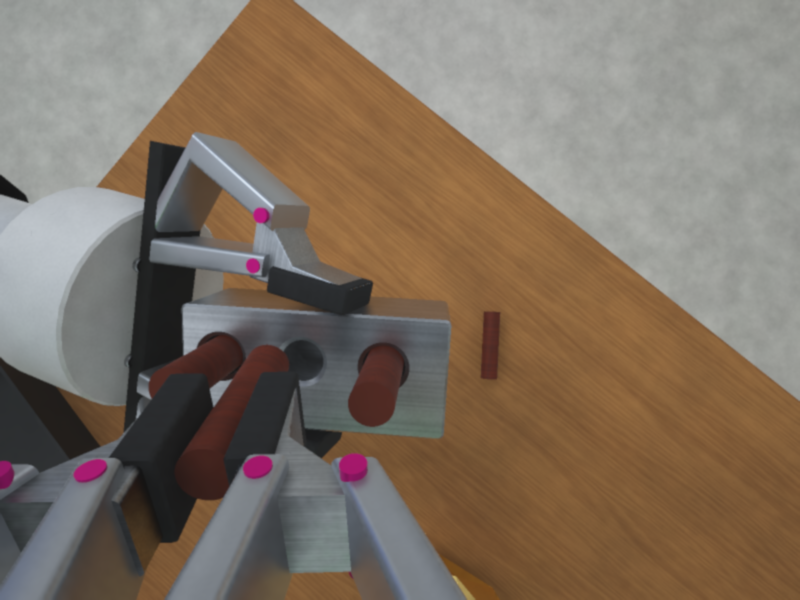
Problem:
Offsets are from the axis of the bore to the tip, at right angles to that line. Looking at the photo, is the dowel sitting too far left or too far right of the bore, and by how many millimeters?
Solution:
Too far left, 6 mm
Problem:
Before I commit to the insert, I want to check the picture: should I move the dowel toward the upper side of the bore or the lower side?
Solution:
Move it toward the lower side in the picture.
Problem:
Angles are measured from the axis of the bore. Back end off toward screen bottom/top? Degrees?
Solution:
Toward screen bottom, 8°
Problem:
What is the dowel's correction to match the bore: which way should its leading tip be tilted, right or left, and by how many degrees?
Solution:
Right, 5 degrees
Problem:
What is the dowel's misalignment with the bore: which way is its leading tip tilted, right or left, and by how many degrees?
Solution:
Left, 5 degrees
